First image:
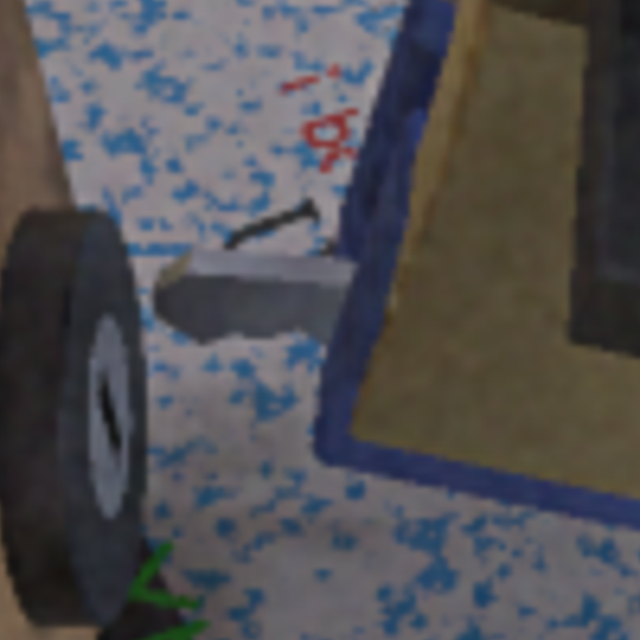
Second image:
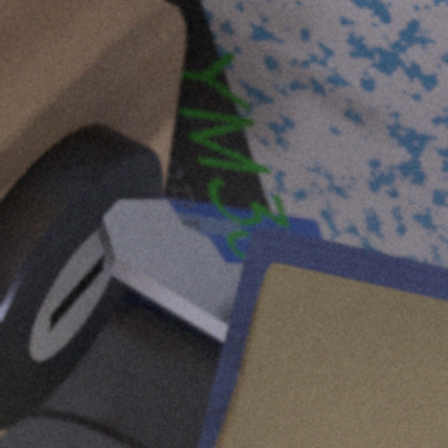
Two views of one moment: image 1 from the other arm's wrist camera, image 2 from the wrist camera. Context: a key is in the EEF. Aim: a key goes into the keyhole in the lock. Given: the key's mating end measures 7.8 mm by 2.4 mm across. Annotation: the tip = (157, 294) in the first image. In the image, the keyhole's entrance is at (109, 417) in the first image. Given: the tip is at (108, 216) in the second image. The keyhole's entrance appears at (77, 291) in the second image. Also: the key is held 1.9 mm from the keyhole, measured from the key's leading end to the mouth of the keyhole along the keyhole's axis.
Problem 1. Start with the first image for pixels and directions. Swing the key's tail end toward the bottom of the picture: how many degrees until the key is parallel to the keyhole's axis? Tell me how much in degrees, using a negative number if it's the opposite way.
-5
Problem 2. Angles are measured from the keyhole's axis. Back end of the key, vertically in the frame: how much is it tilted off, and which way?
5°, down
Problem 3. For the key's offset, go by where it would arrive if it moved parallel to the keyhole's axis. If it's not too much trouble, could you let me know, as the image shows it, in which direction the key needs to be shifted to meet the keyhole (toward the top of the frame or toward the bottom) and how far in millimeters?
Toward the bottom of the frame, 8.5 mm
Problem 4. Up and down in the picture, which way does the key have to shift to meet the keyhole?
Down
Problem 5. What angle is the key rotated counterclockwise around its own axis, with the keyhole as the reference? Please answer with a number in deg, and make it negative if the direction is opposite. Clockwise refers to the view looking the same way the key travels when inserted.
-1
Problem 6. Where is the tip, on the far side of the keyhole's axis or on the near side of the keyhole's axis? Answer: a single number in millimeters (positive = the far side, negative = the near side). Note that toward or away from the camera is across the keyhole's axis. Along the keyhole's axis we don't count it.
8.0
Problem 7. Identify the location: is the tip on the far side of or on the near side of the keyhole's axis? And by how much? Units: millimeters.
far side, 8.0 mm
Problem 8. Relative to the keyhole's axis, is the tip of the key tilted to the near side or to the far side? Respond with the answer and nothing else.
far side
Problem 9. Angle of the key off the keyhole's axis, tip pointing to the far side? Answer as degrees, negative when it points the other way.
5
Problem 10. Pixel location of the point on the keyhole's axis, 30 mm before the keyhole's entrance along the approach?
(547, 416)
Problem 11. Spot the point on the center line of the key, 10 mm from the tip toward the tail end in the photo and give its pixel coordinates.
(295, 305)
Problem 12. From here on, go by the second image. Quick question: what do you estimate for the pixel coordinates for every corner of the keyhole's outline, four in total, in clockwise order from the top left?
(104, 251), (102, 270), (48, 332), (49, 314)
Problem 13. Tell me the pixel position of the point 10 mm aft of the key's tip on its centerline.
(213, 280)
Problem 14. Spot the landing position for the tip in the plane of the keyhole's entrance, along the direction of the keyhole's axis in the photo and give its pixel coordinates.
(88, 206)
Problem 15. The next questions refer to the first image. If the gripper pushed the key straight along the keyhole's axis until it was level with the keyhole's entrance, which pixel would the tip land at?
(130, 294)
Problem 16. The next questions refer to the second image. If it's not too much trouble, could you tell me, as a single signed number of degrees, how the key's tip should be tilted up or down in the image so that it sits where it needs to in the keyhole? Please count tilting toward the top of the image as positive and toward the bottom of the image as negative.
-4°
